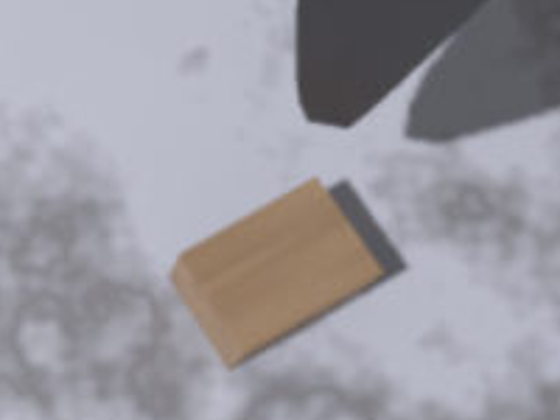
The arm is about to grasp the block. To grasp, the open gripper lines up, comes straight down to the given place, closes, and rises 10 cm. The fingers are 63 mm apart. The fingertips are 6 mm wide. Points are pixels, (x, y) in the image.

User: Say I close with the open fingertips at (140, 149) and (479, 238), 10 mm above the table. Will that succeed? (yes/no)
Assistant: no
